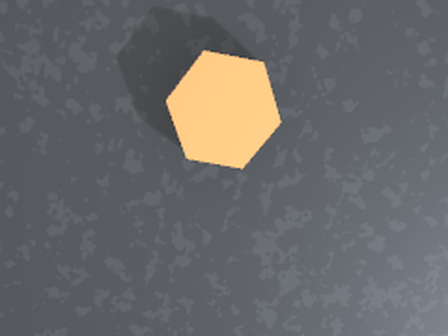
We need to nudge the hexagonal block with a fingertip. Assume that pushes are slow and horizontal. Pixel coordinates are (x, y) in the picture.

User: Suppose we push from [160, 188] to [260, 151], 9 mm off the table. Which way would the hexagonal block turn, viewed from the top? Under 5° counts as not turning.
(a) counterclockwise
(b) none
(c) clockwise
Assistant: a
